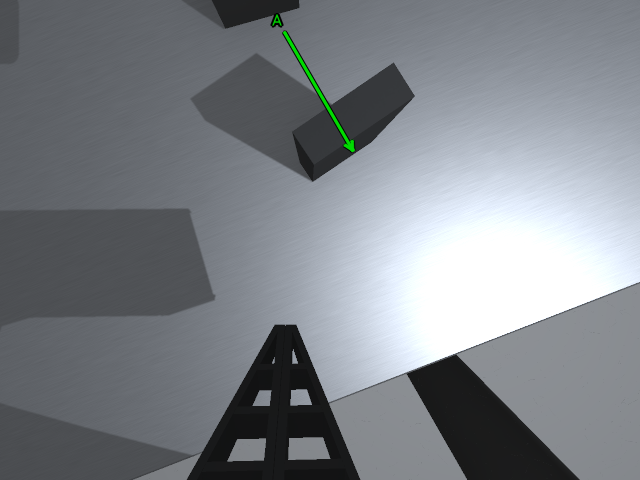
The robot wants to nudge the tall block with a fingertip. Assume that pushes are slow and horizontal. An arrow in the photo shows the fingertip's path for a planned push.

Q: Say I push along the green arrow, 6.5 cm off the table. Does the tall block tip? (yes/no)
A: yes
